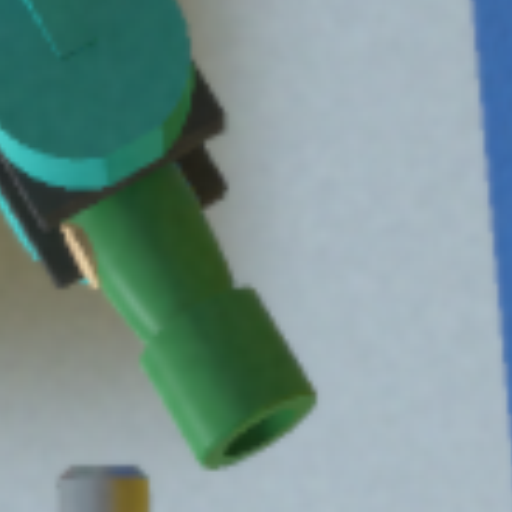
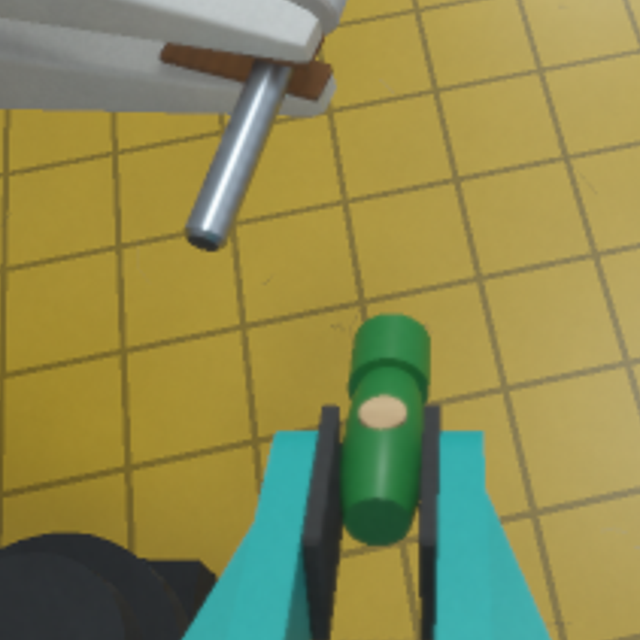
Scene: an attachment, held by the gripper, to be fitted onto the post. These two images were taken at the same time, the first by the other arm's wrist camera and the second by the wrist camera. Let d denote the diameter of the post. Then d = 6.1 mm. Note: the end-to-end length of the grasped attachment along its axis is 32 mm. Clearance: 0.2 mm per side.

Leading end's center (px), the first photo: (260, 433)
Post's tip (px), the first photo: (103, 466)
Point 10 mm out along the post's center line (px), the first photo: (101, 309)
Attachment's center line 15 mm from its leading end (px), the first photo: (166, 274)
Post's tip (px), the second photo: (202, 243)
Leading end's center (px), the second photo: (392, 343)
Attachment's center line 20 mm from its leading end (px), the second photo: (384, 445)
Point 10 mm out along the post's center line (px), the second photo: (175, 310)
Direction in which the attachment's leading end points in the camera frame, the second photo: [0.00, -0.50, 0.86]
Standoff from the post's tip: 3.7 mm
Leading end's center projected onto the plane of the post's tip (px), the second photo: (399, 319)
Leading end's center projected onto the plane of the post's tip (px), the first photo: (260, 480)
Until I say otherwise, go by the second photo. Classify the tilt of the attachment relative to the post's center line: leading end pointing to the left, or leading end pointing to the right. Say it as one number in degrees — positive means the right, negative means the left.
-4.3
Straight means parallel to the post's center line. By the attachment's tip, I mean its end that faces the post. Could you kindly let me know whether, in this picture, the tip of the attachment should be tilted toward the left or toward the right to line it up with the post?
The tip should be tilted toward the right.
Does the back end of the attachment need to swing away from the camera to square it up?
Yes
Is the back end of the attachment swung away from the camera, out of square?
No
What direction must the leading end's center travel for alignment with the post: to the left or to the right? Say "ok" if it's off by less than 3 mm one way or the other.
Left
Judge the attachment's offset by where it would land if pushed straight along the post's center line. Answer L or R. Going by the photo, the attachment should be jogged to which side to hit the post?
L
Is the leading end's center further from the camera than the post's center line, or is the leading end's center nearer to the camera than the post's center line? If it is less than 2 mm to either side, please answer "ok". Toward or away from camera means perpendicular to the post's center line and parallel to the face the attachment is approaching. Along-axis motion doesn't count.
Further
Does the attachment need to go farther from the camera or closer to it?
Closer to the camera, by 3.5 mm.
